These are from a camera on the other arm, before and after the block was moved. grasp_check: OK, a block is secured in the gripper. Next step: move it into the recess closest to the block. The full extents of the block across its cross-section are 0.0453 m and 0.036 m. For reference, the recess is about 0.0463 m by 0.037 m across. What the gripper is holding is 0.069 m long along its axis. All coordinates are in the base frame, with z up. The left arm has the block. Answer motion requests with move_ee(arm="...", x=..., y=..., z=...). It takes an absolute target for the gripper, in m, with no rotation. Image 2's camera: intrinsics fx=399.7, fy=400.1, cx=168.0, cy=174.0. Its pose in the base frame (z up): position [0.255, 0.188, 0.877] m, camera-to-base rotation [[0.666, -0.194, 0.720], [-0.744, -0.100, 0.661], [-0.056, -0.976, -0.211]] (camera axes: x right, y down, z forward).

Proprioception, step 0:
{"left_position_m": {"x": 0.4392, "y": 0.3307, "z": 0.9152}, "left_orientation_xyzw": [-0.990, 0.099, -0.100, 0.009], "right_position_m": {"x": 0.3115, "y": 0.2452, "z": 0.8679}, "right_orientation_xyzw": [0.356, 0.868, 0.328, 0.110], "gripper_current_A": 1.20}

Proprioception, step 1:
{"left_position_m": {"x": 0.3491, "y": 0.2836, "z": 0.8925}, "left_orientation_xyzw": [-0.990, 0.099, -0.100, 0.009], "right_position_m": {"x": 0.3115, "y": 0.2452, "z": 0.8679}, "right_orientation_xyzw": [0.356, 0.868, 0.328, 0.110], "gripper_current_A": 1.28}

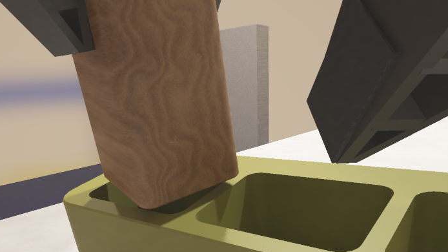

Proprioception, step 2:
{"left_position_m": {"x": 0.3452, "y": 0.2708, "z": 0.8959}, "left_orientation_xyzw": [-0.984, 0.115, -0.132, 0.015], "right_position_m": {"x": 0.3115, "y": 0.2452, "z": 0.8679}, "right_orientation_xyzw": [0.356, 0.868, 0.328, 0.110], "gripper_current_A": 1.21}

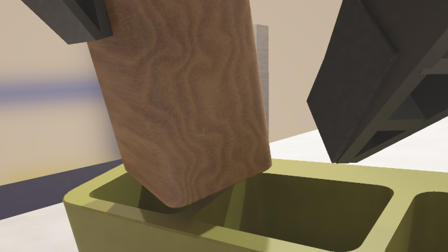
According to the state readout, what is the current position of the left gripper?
{"x": 0.3452, "y": 0.2708, "z": 0.8959}
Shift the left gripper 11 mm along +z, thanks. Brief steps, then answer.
Now at {"x": 0.3452, "y": 0.2708, "z": 0.8959}
Move by {"x": 0.0000, "y": 0.0000, "z": 0.0110}
x: 0.3452 + 0.0000 = 0.3452
y: 0.2708 + 0.0000 = 0.2708
z: 0.8959 + 0.0110 = 0.9069
Answer: move_ee(arm="left", x=0.3452, y=0.2708, z=0.9069)
